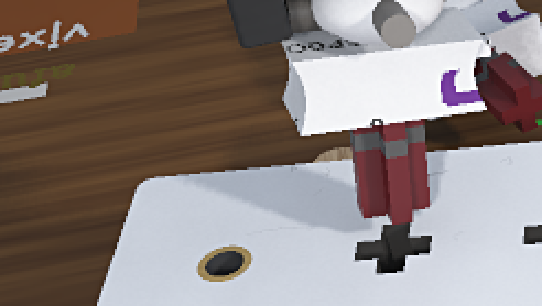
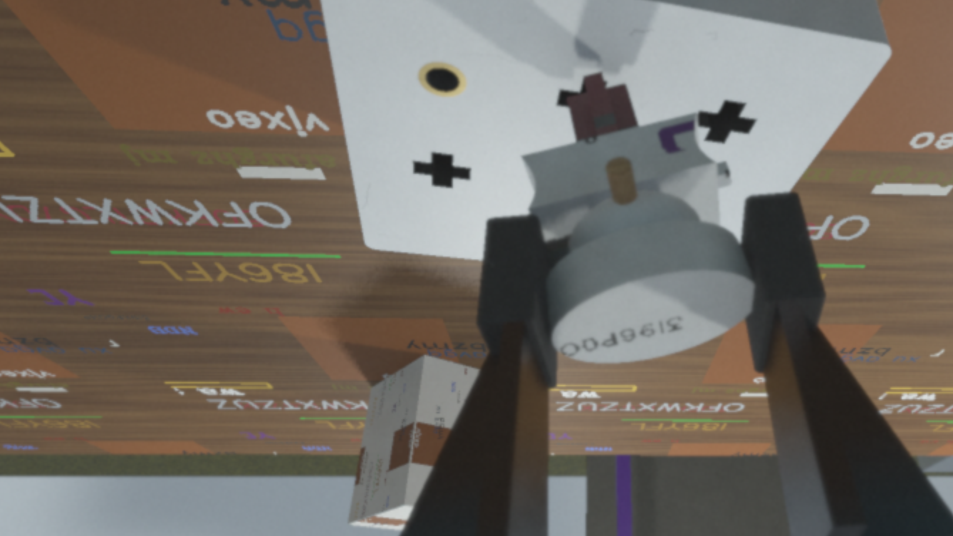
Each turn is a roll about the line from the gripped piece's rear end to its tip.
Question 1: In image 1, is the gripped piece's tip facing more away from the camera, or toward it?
away

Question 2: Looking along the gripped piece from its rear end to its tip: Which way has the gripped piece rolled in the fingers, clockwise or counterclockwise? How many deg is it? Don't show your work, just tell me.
4 degrees counterclockwise
